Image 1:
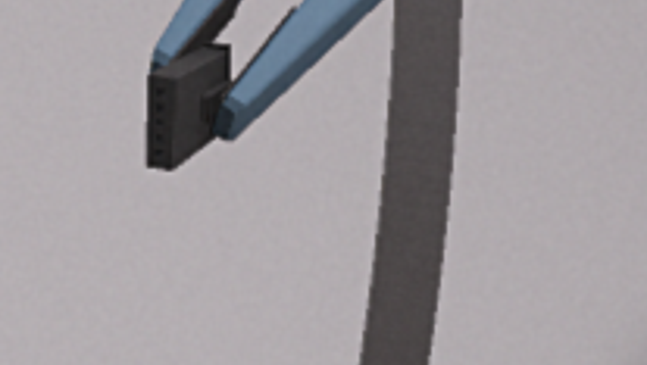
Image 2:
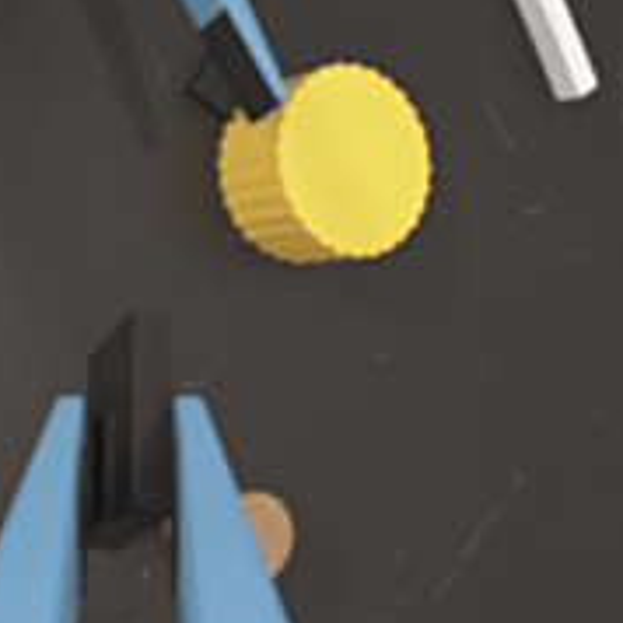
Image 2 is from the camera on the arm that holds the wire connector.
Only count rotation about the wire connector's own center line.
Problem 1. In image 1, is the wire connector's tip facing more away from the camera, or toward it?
toward
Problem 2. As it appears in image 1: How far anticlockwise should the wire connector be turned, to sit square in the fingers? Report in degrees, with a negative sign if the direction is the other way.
-25
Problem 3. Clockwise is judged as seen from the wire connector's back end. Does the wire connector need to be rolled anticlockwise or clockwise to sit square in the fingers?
anticlockwise
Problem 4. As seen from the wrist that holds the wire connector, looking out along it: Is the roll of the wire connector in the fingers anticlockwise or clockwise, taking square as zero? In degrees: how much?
25 degrees clockwise
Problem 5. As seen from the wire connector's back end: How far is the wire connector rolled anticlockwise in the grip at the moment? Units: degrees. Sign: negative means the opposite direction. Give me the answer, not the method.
-25
